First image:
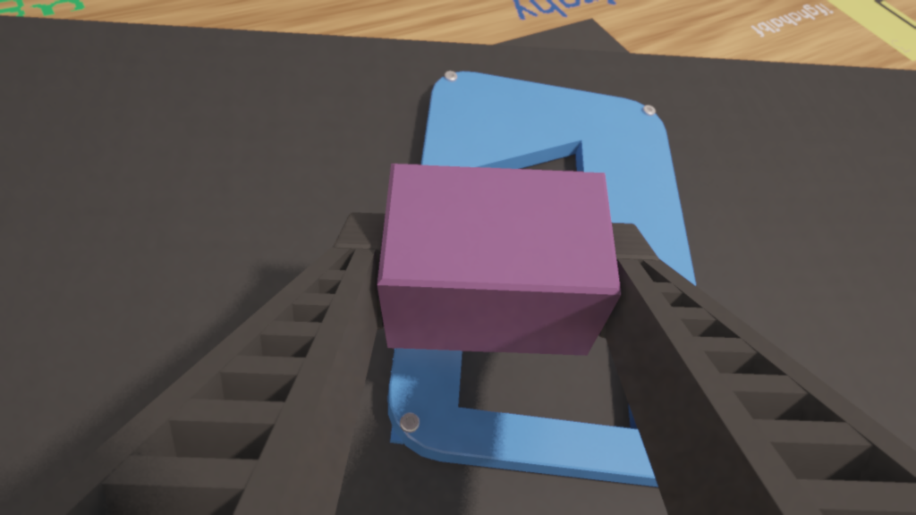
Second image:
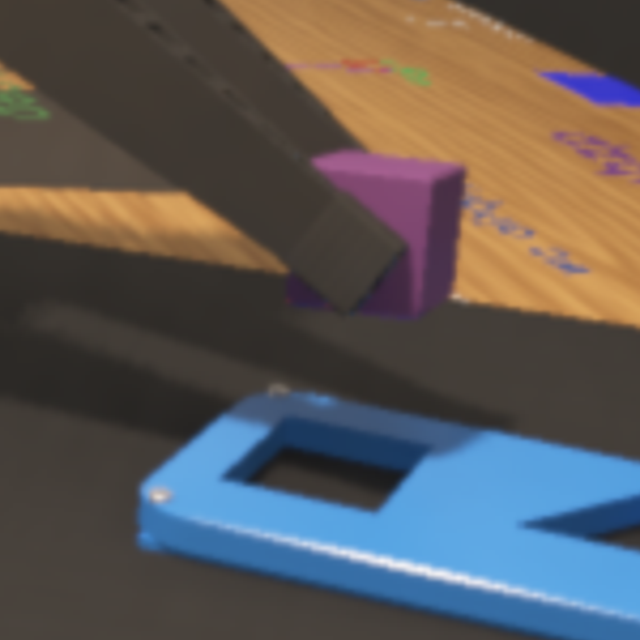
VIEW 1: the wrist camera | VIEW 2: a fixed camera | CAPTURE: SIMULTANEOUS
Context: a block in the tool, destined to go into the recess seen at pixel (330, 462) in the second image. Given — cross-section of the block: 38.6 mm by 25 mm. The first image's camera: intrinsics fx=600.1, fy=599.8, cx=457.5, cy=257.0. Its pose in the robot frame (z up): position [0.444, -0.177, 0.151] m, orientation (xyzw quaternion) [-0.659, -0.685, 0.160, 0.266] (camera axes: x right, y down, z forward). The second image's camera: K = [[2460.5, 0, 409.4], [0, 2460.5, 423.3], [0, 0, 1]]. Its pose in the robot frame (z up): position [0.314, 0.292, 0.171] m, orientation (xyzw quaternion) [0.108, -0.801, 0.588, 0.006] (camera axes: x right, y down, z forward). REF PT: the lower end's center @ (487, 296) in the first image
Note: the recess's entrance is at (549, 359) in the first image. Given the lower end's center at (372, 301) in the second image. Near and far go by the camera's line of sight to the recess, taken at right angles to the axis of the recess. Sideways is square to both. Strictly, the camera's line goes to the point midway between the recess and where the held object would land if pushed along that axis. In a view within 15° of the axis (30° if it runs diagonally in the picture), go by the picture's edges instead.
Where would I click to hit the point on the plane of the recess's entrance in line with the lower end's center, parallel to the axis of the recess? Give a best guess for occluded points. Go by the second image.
(354, 430)

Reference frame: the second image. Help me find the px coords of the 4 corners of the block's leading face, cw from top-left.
(289, 305), (333, 283), (449, 298), (414, 321)

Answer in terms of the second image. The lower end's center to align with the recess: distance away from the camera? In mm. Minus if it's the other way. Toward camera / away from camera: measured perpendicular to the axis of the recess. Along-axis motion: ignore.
-20.3

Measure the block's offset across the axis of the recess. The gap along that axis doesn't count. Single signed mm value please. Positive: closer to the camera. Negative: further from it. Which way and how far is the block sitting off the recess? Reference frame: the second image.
-20.3

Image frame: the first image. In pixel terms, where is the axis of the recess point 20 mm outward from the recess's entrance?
(575, 320)

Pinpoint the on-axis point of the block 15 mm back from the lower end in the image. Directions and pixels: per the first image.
(493, 258)

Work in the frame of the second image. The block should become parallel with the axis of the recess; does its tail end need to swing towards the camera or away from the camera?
towards

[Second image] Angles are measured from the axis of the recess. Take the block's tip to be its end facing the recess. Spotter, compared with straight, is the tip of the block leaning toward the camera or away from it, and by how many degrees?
Toward the camera, 7°

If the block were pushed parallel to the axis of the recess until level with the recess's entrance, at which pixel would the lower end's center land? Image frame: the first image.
(466, 352)

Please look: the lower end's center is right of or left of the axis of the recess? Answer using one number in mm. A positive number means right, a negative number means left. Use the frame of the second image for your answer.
+3.7

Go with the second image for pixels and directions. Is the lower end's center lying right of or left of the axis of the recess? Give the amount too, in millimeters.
3.7 mm right

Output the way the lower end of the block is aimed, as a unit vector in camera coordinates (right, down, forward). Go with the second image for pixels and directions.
[-0.10, 0.98, 0.18]

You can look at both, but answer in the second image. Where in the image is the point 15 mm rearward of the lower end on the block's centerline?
(379, 223)

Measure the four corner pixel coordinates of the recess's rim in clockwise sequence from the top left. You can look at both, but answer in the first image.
(465, 295), (629, 318), (642, 430), (457, 407)

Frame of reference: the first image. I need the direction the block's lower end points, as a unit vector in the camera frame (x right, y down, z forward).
[-0.03, 0.53, 0.85]

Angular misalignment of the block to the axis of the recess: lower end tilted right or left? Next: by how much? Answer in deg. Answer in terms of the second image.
2° right

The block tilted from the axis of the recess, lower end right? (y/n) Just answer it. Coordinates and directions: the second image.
yes

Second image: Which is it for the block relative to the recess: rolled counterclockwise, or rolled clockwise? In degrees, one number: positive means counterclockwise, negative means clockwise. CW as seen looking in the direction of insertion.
+3

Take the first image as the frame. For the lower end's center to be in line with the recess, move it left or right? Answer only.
right
